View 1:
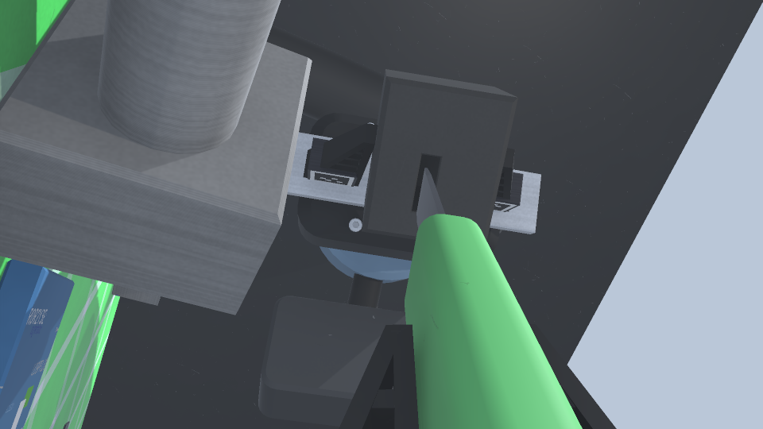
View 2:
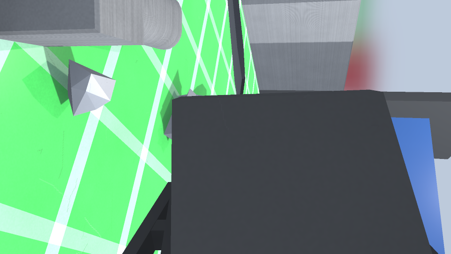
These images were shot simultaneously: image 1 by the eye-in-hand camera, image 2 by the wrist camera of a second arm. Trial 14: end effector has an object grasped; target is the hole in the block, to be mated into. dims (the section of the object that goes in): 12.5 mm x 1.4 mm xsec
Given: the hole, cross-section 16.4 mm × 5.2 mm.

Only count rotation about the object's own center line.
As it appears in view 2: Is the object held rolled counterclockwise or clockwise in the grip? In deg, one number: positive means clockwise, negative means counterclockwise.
-9.5
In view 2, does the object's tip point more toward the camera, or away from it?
Toward
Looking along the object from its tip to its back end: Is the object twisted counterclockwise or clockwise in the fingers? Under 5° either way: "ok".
Counterclockwise
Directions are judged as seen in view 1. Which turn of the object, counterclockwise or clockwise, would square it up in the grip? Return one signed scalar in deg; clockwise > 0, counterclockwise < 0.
-9.5
